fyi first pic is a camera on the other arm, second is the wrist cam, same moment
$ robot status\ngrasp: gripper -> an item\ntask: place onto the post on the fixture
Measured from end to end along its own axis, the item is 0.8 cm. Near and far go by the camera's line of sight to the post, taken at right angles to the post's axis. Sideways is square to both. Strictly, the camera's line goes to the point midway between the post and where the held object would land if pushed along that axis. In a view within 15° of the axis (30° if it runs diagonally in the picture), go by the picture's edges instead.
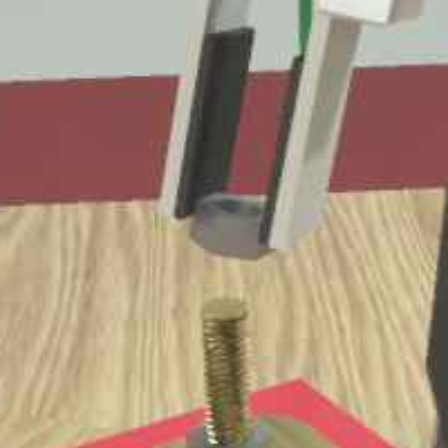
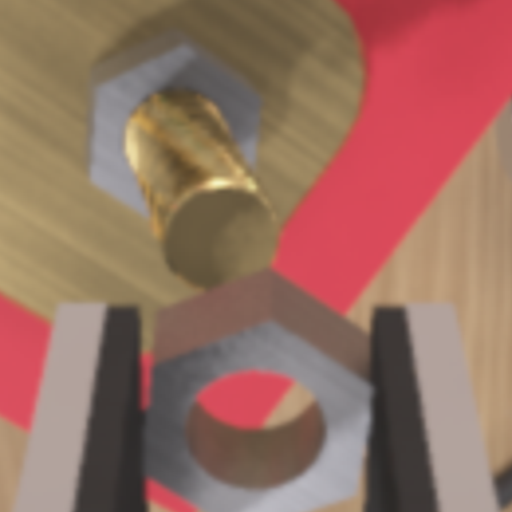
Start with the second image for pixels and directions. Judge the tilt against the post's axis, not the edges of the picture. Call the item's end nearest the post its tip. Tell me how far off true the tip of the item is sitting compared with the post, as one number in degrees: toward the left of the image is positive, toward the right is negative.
-11.5°
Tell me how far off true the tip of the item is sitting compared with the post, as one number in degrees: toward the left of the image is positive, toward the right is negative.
-11.5°
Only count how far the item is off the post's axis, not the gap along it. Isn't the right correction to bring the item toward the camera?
Yes
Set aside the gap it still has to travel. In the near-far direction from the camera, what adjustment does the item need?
Move it nearer the camera.
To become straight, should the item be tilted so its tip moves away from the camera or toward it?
It should be tilted so its tip moves away from the camera.
